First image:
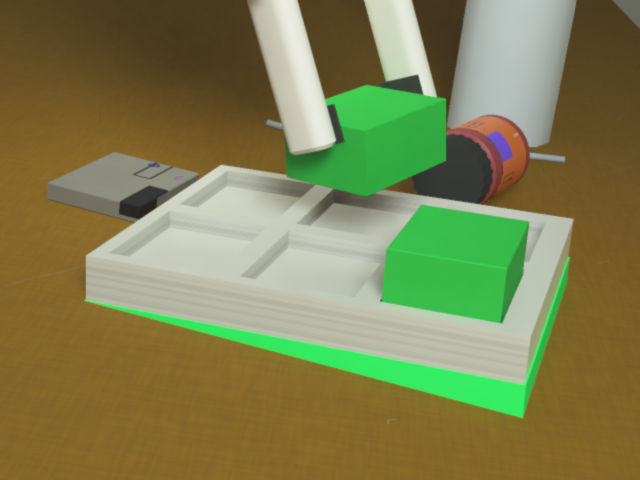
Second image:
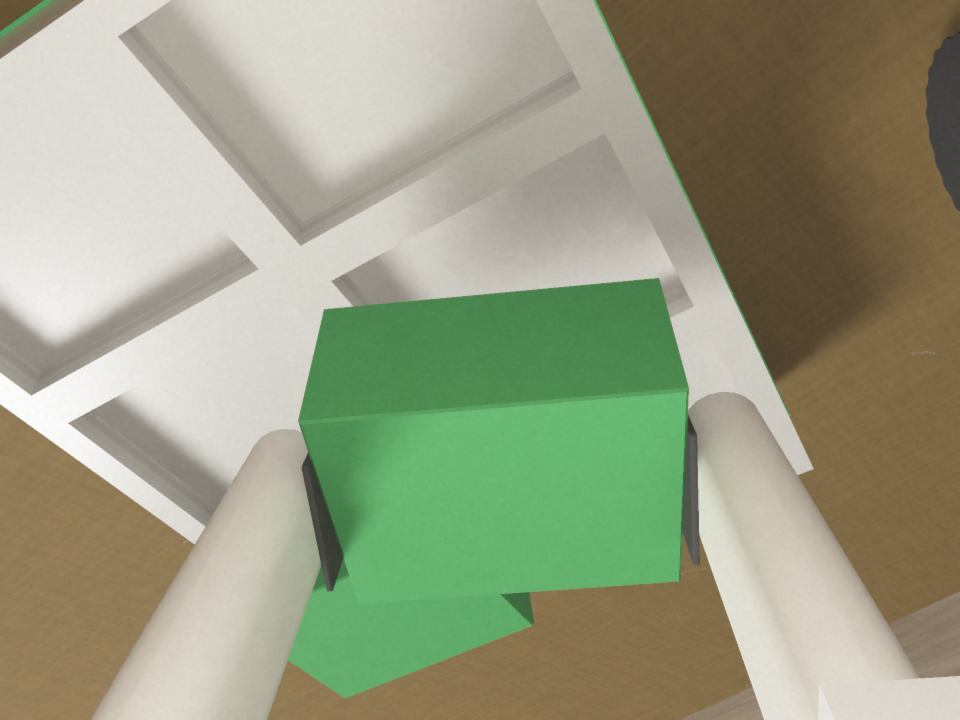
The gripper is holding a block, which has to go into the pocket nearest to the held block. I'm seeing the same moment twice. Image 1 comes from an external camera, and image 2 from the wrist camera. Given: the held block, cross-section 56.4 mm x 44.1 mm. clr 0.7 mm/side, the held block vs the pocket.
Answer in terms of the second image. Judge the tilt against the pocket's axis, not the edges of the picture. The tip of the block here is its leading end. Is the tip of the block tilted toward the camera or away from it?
away
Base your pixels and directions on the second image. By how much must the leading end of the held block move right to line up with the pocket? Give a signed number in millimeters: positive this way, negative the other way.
6.5
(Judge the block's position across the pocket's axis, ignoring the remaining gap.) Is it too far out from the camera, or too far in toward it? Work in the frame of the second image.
Too far out from the camera, 3.9 mm.
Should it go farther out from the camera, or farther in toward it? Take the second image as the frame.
Farther in toward the camera, 3.9 mm.
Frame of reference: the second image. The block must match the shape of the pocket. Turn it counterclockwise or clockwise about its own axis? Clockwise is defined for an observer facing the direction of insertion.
Counterclockwise
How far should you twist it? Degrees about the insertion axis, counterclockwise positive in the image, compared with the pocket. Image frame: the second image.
+23
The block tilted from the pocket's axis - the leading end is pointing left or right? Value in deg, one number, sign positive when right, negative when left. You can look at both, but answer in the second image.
5
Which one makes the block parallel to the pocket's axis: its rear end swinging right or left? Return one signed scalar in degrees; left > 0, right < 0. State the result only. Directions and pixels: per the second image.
-5
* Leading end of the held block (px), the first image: (367, 169)
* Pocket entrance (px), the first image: (364, 212)
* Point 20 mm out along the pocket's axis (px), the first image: (368, 169)
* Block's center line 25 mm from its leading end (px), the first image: (365, 114)
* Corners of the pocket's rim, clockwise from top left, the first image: (296, 223), (335, 187), (428, 201), (398, 240)
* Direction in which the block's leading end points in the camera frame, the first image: [0.04, 0.93, 0.37]
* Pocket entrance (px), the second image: (519, 294)
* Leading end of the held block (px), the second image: (502, 391)
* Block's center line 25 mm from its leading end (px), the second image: (505, 492)
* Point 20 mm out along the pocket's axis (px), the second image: (532, 360)
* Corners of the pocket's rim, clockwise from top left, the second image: (330, 281), (604, 133), (694, 306), (452, 420)
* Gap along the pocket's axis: 22.4 mm
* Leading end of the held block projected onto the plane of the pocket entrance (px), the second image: (490, 315)
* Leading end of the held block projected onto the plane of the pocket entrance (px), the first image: (363, 217)
